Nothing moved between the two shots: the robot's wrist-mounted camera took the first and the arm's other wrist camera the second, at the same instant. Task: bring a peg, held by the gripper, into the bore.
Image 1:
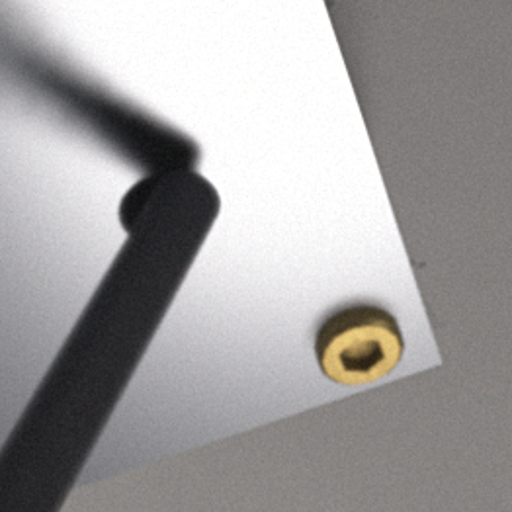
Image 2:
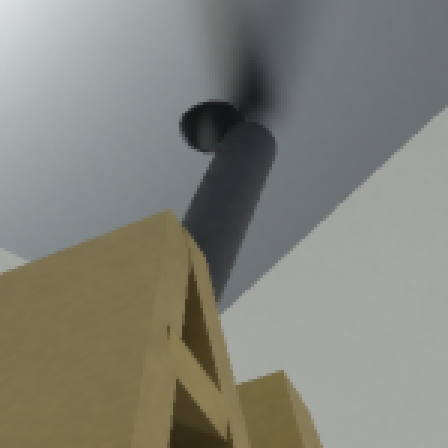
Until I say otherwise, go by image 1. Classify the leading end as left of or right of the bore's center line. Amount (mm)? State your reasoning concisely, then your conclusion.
Leading end at [188, 200], bore at [159, 209]
Gap along the axis ≈ 2.9 mm
Pushed straight in, it lands at [184, 178]
Its miss has a component of 29.3 px right
Scale that way ≈ 13.77 px/mm
Offset = 29.3 / 13.77 = 2.1 mm
Final answer: Right, 2.1 mm
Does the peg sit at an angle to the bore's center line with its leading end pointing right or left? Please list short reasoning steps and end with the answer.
Leading end at [188, 200]
30 mm back along its center line: [41, 458]
If it were straight, that would be at [239, 486]
The difference has a component of 189.8 px left
At about 16.56 px/mm, that's 189.8 / 16.56 = 11.5 mm
Its rear end leans asin(11.5 / 30) = 23° that way, so its leading end points right
Final answer: Right
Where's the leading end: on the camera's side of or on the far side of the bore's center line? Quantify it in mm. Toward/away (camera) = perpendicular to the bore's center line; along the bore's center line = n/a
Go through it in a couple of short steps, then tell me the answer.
Image 1: leading end at [188, 200], bore at [159, 209]
Image 2: leading end at [248, 148], bore at [213, 127]
Let g be the gap along the axis, d the offset away from image 1's camera, and s the offset to the right in image 1
s ≈ 2.1 mm
In image 1 it looks -0.2 mm out along the axis: 0.58 g + 0.82 d - 0.01 s = -0.2
In image 2 it looks 3.1 mm across the axis (right is positive): -0.77 d + 0.64 s = 3.1
Solving: g = 2.9 mm, d = -2.3 mm
Final answer: Camera's side, 2.3 mm
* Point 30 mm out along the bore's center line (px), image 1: [203, 485]
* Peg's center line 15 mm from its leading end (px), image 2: [222, 208]
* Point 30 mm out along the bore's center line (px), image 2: [219, 375]
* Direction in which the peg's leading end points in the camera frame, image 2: [0.23, -0.43, 0.87]
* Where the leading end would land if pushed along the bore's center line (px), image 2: [247, 127]
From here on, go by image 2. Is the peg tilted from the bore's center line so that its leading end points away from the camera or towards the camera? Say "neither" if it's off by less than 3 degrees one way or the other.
Away
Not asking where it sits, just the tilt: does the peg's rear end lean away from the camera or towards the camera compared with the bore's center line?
Towards
